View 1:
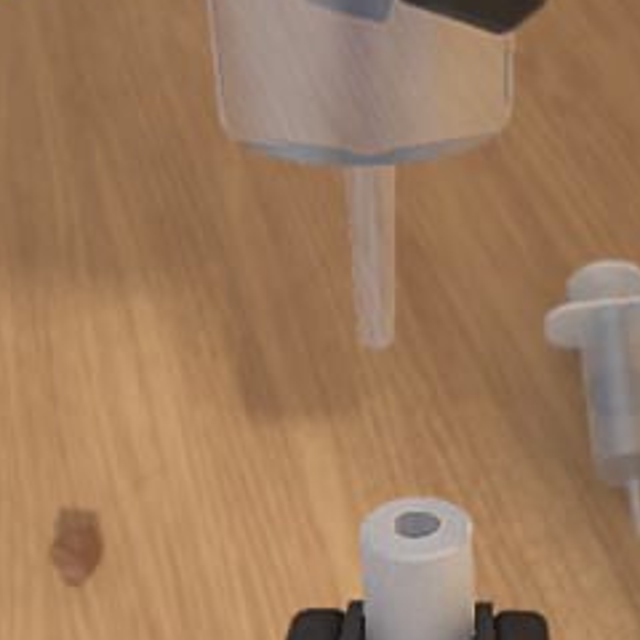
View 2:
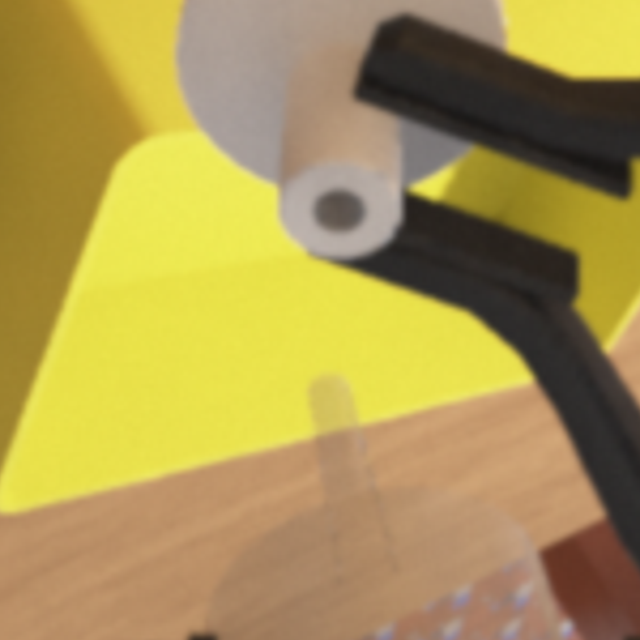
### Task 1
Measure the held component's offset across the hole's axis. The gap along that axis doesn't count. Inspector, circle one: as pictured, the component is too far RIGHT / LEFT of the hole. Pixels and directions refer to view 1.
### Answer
Left
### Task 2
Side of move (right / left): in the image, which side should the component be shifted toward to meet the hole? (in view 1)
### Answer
Right
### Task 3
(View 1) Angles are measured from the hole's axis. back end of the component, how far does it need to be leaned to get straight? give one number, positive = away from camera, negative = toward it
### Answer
+10°
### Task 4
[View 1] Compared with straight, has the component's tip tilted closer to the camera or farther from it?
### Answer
Farther from the camera.
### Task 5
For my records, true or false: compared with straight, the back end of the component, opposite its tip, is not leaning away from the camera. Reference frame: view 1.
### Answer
True
